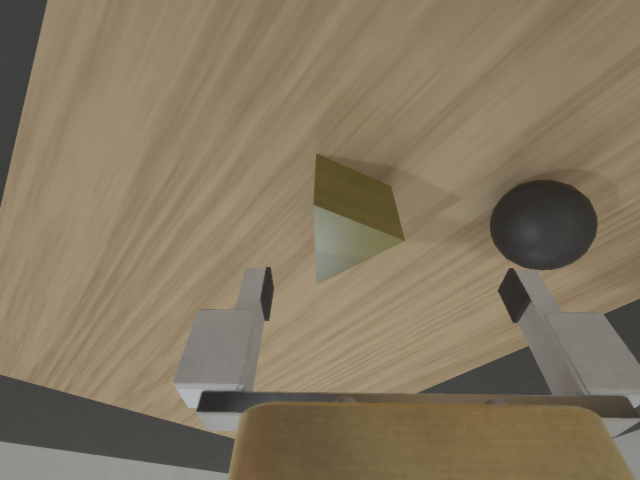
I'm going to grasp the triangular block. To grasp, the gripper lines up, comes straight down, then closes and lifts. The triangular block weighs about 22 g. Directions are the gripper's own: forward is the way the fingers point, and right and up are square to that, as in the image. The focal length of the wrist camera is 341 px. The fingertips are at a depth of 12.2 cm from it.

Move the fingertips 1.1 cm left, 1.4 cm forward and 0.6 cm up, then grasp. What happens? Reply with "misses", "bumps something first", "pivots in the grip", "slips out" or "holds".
holds
